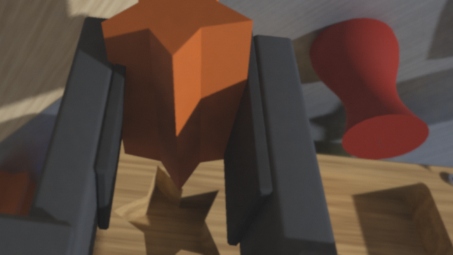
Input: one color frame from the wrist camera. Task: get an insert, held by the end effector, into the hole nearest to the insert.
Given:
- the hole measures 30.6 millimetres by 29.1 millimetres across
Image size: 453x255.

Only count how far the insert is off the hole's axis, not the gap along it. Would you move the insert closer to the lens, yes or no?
Yes
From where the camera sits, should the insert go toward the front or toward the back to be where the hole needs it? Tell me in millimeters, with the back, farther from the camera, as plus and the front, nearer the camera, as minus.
-3.7 mm
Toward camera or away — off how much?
3.7 mm away from the camera.
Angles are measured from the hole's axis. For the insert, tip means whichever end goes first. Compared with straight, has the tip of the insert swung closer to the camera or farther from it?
closer
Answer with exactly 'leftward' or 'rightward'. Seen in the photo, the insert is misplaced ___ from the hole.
leftward
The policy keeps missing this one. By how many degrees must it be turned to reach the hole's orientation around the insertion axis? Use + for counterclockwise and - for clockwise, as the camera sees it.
-18°
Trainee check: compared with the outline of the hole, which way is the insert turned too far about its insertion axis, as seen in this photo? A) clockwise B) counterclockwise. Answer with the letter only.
B
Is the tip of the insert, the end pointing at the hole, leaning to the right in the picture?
Yes
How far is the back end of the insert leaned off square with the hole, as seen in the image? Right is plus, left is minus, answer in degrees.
-8°
